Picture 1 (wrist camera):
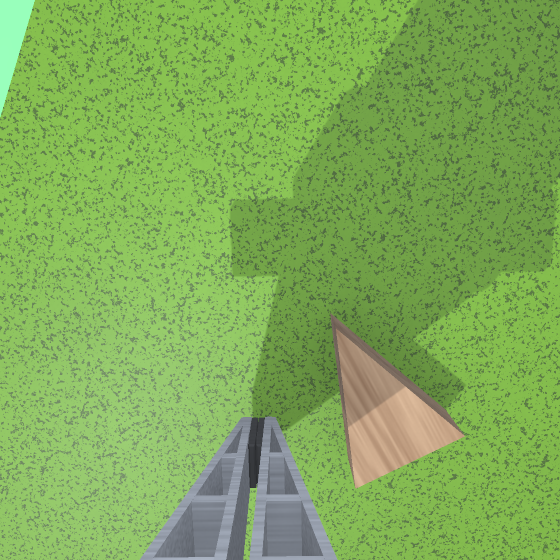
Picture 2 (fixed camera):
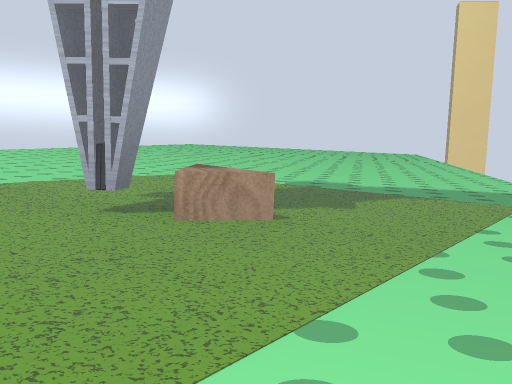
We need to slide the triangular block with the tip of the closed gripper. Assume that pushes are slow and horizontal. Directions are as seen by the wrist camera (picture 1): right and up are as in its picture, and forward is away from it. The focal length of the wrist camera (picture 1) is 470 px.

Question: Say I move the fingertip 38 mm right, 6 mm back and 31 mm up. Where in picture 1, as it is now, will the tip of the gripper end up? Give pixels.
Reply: (375, 346)

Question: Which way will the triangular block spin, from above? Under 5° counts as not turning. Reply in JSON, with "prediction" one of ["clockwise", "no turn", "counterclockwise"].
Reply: {"prediction": "clockwise"}
